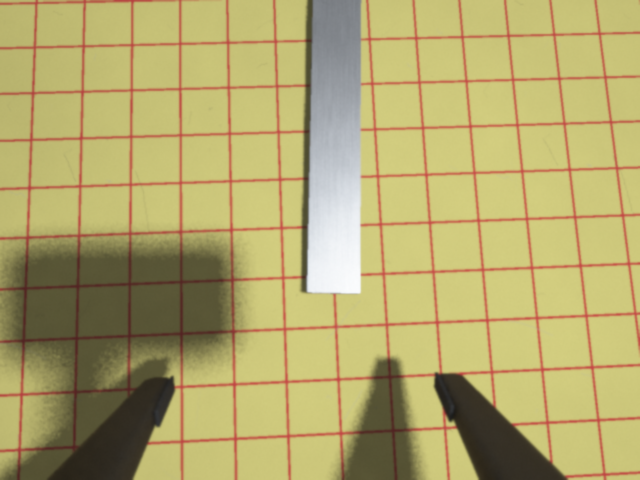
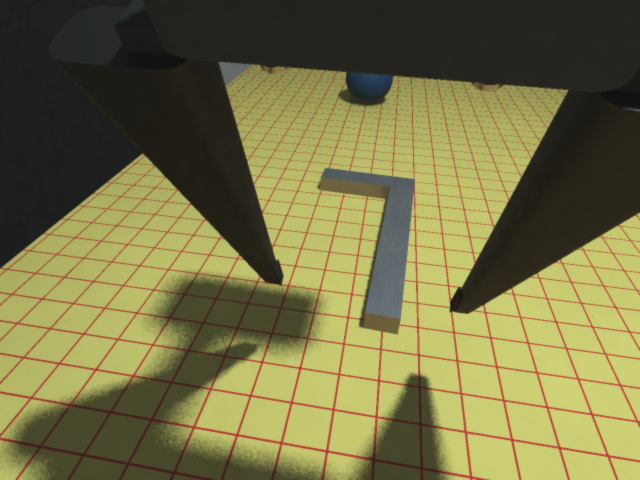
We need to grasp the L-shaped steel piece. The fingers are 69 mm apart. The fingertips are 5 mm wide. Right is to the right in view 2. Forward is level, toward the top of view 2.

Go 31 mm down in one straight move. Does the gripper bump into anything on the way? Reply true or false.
false
